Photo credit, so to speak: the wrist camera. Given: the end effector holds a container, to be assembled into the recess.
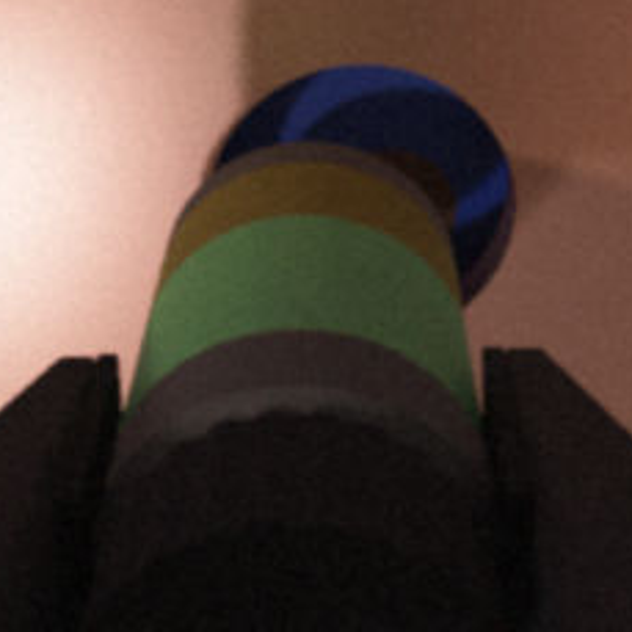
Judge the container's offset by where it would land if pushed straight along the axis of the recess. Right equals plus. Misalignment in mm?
-6.0 mm
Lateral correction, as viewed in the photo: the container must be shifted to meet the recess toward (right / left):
Right
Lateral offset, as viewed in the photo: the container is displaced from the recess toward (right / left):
Left
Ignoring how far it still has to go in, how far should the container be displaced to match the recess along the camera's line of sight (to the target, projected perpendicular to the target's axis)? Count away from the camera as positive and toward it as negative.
-4.1 mm
